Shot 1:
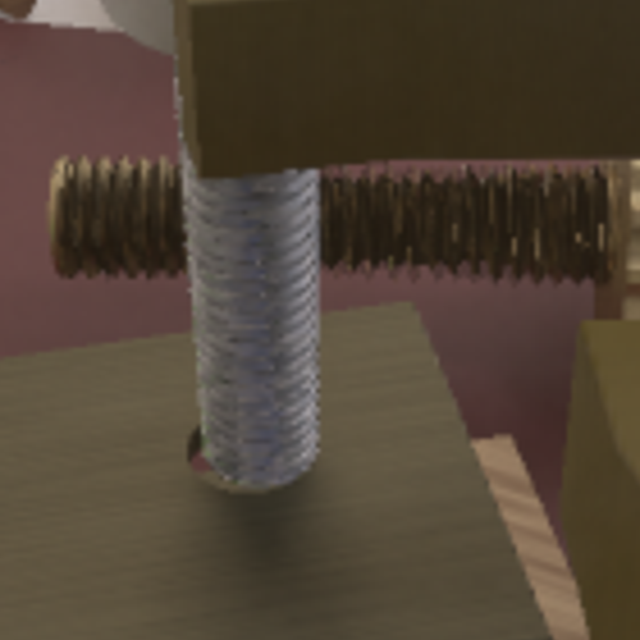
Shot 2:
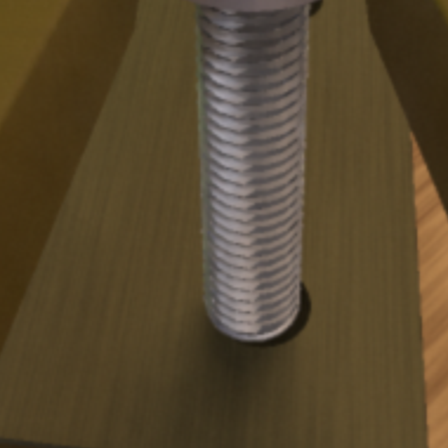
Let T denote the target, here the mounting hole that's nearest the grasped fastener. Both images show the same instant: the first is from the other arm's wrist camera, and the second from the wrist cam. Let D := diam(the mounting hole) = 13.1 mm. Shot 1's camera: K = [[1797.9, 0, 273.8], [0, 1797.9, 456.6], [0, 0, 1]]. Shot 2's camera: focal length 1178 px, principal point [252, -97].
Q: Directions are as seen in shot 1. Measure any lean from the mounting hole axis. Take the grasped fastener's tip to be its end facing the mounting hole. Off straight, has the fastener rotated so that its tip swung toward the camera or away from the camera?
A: Away from the camera
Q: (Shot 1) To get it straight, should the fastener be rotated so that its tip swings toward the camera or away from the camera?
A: Toward the camera
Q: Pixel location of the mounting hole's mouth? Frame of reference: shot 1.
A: [250, 448]
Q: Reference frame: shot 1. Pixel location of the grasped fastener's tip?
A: [261, 447]
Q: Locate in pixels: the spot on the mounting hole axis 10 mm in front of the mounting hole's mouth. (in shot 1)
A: [247, 372]
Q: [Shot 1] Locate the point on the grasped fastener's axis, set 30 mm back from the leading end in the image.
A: [251, 220]
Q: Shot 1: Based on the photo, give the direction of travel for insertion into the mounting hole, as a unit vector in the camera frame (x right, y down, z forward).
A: [0.02, 0.74, 0.67]
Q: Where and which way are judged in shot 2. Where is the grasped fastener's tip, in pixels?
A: [252, 303]
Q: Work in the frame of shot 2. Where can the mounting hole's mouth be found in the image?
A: [259, 301]
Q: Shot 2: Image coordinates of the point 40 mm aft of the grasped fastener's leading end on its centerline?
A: [252, 55]
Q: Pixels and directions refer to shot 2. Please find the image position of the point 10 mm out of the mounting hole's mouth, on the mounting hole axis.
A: [267, 249]
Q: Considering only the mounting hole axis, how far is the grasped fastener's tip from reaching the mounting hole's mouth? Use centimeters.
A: 0.07 cm
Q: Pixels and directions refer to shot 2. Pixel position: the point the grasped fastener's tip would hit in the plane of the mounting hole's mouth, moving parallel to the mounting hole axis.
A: [251, 306]
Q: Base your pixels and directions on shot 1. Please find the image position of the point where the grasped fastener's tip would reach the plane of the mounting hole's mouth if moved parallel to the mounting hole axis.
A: [261, 452]
